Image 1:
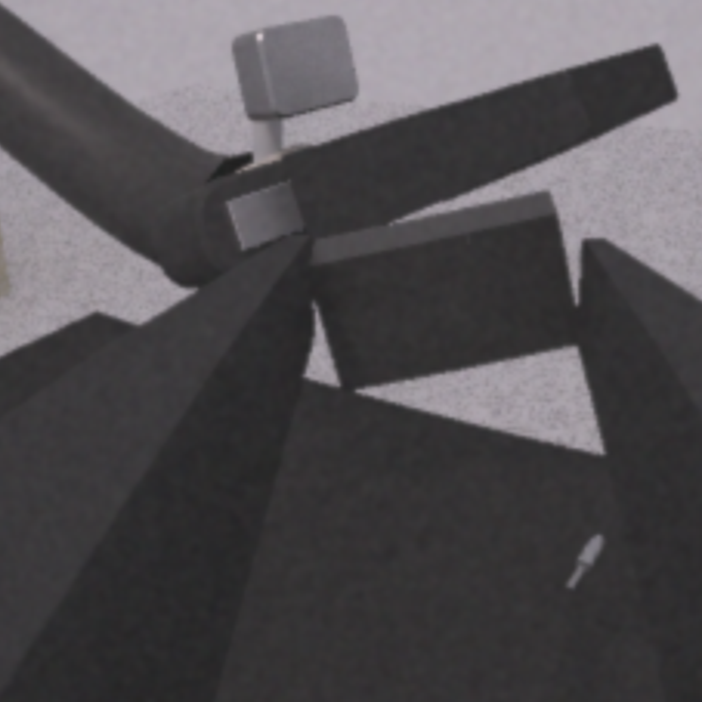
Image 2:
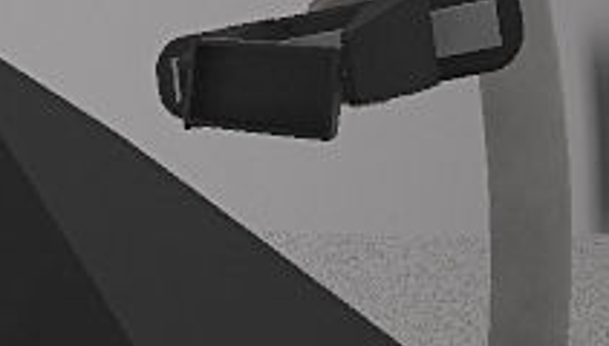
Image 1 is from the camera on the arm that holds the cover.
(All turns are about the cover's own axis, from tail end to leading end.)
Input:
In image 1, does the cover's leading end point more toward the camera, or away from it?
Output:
Away

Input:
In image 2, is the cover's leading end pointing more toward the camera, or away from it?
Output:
Toward

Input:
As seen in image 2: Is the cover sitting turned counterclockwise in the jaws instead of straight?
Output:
No
